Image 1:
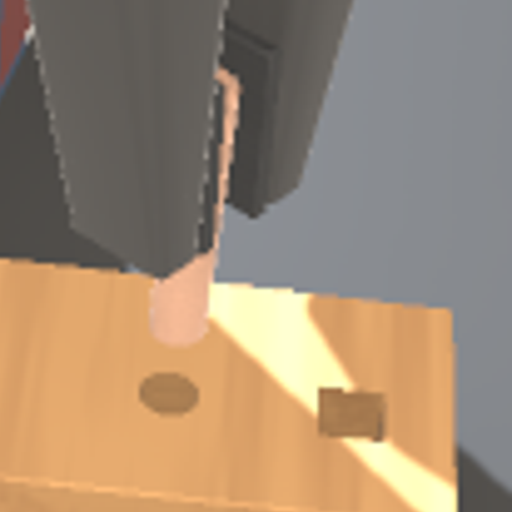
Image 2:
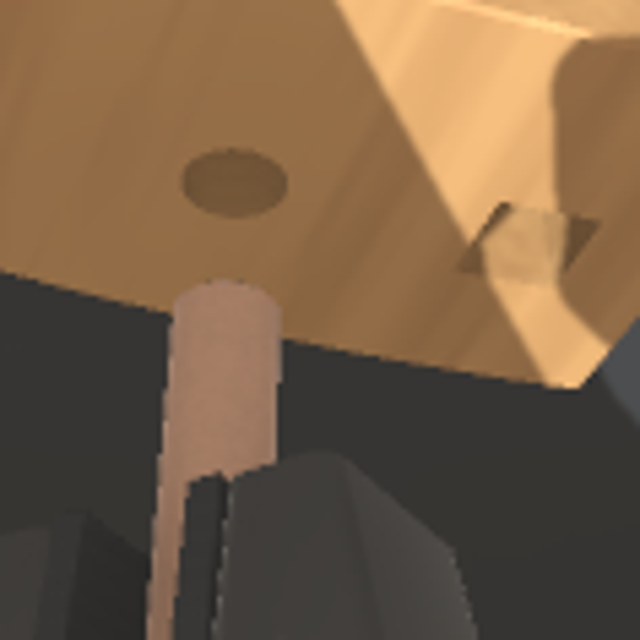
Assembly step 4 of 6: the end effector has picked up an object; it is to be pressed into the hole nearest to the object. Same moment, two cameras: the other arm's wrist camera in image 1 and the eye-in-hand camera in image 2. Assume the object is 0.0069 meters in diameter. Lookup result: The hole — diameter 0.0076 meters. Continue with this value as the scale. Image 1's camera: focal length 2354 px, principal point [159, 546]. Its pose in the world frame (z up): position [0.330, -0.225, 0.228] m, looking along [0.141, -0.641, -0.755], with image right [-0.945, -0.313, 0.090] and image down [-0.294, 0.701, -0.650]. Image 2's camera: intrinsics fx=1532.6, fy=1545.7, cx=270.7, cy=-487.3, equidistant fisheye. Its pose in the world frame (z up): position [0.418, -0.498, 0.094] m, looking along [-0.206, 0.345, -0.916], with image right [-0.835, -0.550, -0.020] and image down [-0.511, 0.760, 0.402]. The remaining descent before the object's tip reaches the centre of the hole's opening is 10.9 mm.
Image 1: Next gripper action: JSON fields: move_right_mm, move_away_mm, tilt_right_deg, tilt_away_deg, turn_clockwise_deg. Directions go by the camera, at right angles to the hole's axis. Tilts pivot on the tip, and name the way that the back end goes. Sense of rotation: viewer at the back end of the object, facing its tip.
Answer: {"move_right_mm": 0.1, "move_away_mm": 0.0, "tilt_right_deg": 0, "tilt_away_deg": 0, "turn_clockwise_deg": 0}
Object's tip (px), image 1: [176, 330]
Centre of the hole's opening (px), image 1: [168, 393]
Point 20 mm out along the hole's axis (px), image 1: [184, 274]
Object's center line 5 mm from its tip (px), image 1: [180, 300]
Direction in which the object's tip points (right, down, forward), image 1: [-0.09, 0.65, 0.76]
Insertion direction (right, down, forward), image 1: [-0.09, 0.65, 0.75]
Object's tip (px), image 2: [227, 304]
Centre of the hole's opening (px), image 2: [234, 184]
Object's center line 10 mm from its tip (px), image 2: [220, 428]
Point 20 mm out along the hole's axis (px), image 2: [222, 417]
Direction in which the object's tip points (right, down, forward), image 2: [0.02, -0.40, 0.92]
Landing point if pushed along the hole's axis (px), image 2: [233, 184]
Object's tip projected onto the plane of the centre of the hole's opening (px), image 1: [168, 393]

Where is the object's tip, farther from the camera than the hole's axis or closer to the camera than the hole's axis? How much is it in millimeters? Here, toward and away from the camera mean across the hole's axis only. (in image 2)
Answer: 0.0 mm

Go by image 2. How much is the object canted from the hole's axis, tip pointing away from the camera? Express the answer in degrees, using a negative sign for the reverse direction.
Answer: 0
